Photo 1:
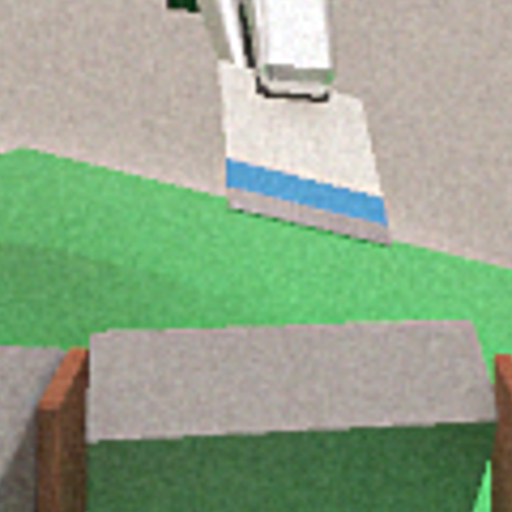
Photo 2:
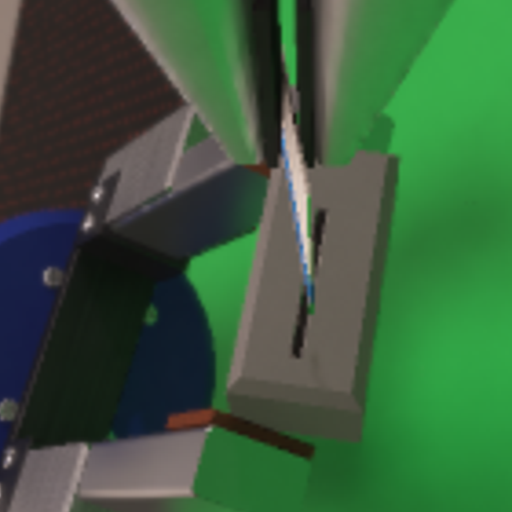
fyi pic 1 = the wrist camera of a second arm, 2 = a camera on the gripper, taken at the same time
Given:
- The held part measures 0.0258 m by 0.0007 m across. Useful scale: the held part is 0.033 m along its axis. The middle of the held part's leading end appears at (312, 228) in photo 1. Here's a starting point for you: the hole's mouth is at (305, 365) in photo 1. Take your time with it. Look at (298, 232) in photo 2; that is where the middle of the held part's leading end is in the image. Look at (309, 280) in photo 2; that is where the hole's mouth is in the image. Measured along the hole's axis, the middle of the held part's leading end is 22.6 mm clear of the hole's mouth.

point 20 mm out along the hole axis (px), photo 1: (287, 246)
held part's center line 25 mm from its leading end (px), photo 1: (296, 113)
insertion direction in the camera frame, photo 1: [0.13, 0.55, -0.82]
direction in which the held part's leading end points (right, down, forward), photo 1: [0.10, 0.55, -0.83]
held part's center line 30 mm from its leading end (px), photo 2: (292, 117)
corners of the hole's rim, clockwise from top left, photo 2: (318, 208), (326, 209), (300, 357), (291, 356)
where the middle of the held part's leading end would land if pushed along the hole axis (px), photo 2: (301, 301)
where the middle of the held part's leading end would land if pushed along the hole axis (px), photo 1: (335, 360)
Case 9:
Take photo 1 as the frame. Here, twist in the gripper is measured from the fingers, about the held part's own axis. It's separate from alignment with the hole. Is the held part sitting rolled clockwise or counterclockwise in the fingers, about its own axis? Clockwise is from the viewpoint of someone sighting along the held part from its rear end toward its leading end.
counterclockwise
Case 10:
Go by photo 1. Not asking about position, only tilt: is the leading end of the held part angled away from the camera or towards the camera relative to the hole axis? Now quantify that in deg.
towards, 0.5°
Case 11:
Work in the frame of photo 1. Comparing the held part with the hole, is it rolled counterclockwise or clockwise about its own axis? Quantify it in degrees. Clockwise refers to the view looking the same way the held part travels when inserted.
counterclockwise, 18.1°
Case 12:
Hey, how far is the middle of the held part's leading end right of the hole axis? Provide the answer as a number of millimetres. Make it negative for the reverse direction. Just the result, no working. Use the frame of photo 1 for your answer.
4.0
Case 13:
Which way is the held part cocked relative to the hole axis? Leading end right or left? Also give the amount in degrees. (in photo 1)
left, 1.3°
